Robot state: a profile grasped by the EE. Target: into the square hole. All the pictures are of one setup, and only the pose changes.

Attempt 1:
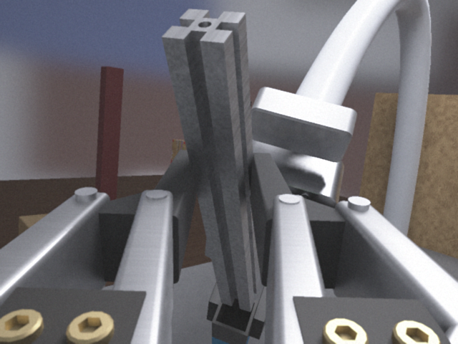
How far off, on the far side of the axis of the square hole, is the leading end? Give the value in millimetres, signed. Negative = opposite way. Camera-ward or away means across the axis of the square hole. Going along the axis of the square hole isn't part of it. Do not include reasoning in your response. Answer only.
6
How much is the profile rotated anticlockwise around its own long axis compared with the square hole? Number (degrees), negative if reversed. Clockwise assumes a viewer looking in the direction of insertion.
0
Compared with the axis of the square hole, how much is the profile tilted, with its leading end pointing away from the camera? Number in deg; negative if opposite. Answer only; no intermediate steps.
-2
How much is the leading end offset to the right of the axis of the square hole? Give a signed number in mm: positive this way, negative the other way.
1
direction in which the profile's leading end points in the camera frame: [0.08, 0.69, 0.72]

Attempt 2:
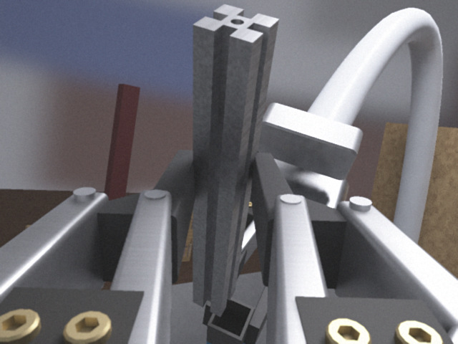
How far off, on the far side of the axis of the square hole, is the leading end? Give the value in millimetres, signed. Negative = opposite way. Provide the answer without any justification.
3
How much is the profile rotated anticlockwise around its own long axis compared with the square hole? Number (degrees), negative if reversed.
-4
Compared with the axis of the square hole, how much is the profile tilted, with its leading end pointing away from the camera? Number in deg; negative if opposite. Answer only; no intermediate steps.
0
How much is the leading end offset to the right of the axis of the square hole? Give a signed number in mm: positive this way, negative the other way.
-9
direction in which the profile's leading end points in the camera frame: [-0.07, 0.71, 0.70]
